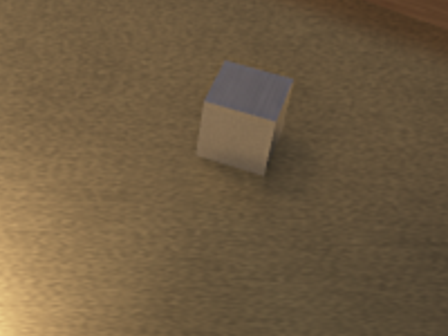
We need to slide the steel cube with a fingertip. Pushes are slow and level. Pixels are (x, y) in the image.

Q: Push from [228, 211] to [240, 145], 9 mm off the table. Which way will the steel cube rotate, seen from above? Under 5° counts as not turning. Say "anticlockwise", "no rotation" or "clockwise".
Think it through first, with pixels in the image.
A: In the image, it goes mostly up.
The center of mass is at [244, 117]. Projected to the push's height, it's at [242, 127].
The push's line passes through the center of mass.
Pushing up, through the center of mass, slides it with almost no turn.
Answer: no rotation
